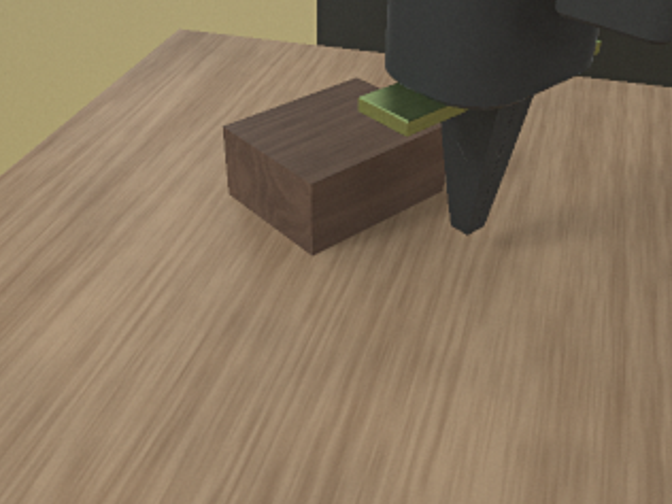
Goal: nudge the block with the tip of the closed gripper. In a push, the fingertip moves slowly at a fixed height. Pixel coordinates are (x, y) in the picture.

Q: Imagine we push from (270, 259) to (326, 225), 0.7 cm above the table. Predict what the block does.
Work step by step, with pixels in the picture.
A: In the picture, it goes mostly right.
The center of mass is at (336, 159). Projected to the push's height, it's at (336, 180).
The push's line passes below the center of mass.
Pushing right, below the center of mass, turns it counterclockwise.
Answer: It slides, and turns counterclockwise by about 10° (seen from above).
